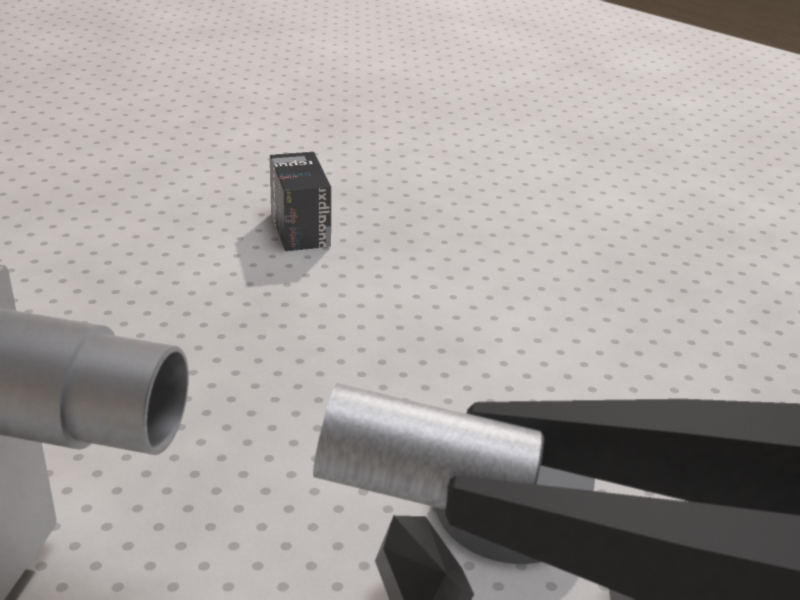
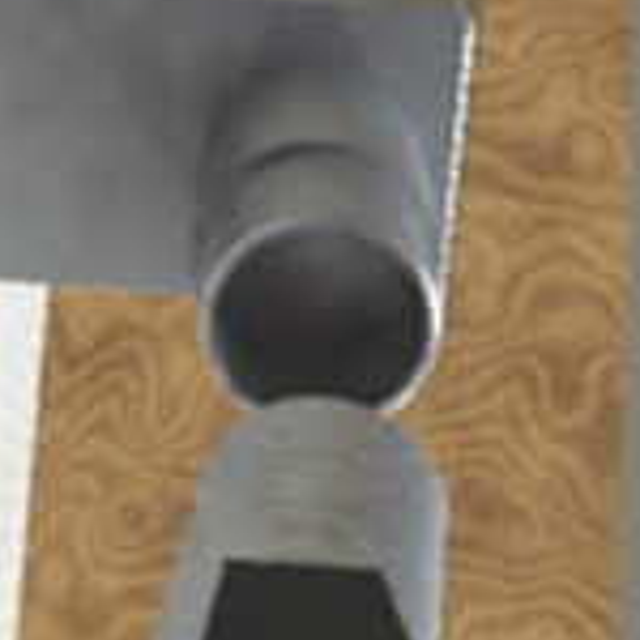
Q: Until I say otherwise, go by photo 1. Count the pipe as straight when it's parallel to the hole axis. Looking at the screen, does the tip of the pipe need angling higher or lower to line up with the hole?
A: Lower
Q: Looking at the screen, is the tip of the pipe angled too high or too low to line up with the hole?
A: Too high
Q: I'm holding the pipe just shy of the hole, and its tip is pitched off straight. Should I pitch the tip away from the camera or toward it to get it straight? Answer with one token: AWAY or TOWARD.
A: AWAY
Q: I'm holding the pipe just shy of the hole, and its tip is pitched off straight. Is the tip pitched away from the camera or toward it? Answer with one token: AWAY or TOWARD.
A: TOWARD
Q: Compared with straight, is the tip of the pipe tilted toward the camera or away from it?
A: The tip is tilted 6° toward the camera.
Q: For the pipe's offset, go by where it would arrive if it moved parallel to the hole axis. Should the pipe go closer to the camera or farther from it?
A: Closer
